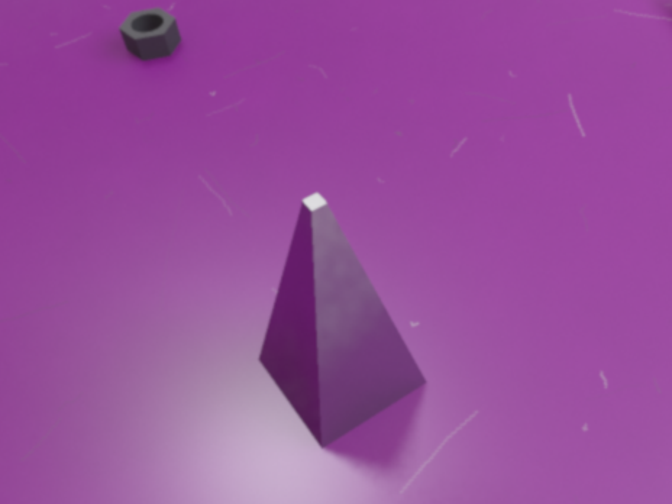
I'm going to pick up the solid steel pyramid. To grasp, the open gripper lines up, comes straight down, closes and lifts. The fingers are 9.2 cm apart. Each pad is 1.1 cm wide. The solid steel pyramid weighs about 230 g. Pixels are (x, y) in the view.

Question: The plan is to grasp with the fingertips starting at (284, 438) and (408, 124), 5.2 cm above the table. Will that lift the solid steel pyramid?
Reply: No
